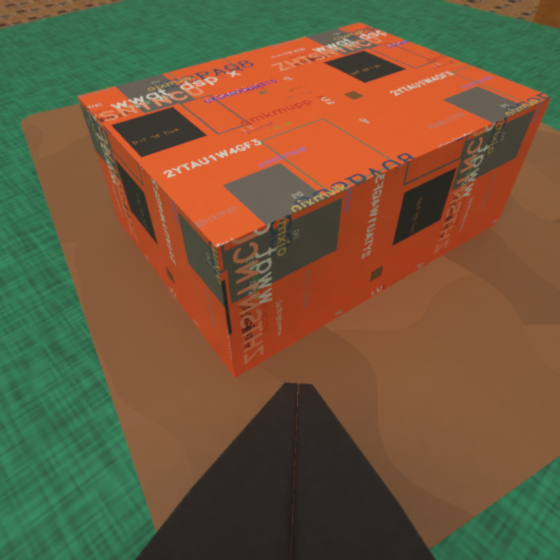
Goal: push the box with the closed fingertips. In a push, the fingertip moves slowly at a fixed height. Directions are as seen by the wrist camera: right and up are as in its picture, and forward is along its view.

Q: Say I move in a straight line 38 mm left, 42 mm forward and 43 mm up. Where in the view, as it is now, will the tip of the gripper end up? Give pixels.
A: [202, 264]

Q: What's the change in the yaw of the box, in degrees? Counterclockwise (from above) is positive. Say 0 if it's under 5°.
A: -21

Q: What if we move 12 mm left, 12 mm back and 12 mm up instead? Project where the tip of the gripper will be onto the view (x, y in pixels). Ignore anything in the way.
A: [261, 360]

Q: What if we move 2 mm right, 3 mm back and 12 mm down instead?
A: [304, 430]

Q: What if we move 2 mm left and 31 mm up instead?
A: [290, 297]

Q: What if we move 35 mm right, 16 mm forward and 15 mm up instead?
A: [391, 340]

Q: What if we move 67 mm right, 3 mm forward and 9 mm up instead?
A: [497, 361]
